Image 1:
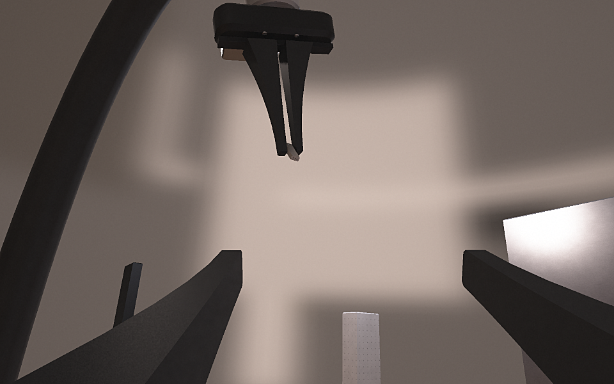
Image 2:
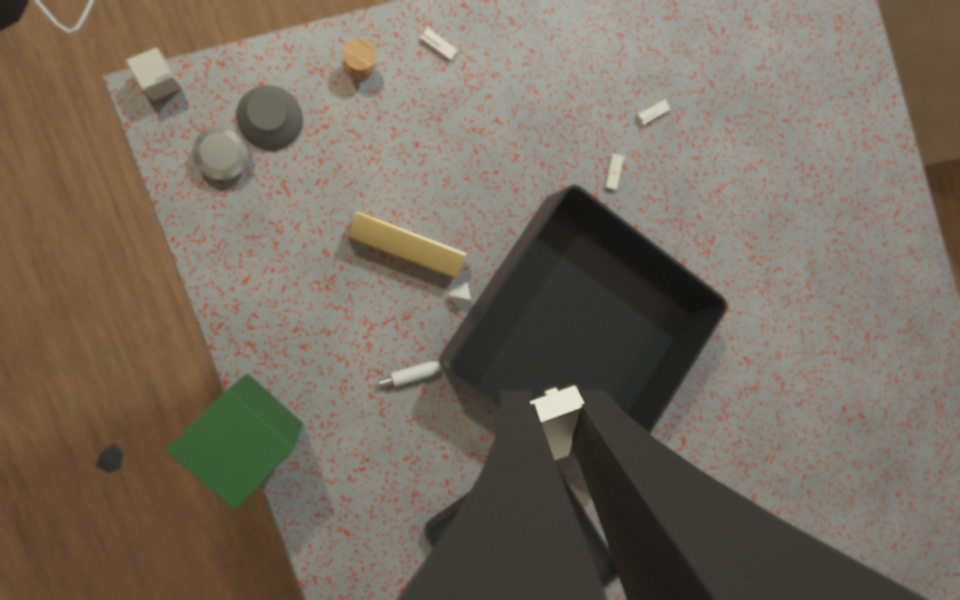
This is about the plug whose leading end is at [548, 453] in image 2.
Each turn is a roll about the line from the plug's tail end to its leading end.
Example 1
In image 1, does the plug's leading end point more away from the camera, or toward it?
Toward
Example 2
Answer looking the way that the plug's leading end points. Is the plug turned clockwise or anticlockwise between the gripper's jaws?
Anticlockwise
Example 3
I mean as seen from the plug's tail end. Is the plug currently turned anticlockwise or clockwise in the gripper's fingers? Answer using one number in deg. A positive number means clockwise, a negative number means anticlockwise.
-20.6
